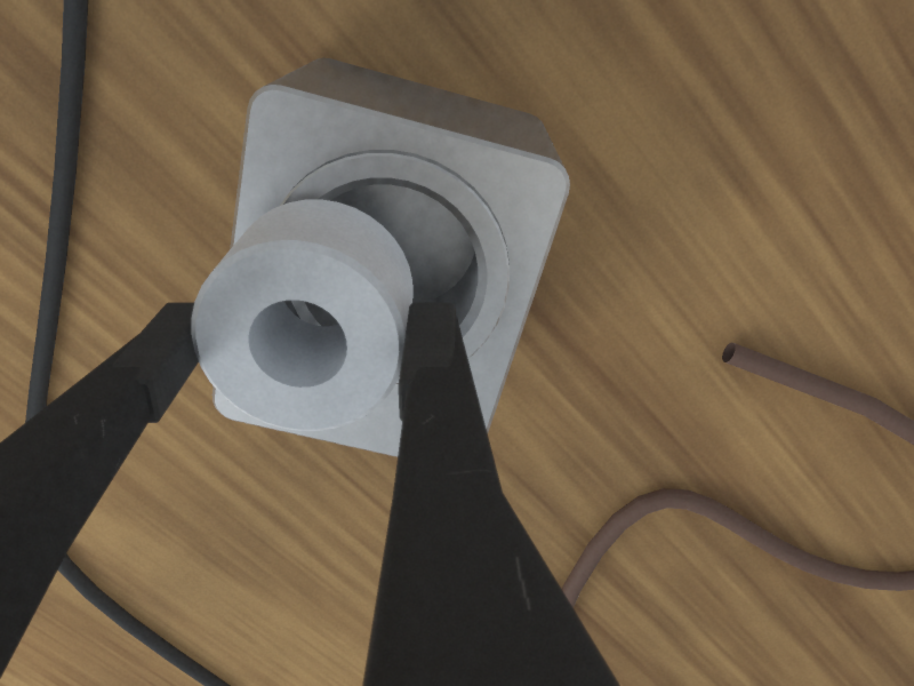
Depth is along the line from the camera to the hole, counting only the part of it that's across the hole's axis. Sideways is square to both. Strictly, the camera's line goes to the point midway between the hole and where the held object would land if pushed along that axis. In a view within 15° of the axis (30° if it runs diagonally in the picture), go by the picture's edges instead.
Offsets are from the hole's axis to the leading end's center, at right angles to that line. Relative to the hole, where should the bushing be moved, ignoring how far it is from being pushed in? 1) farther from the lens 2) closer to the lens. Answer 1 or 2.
2
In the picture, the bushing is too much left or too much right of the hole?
Too much left
